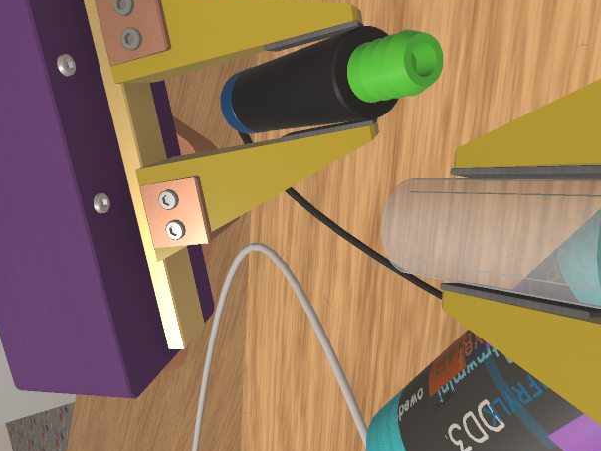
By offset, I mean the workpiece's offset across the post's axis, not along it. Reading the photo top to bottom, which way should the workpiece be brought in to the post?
Toward the top
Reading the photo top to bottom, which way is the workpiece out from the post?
Toward the bottom
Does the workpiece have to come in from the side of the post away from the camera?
No
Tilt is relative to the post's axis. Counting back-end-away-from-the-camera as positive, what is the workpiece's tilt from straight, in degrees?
9 degrees
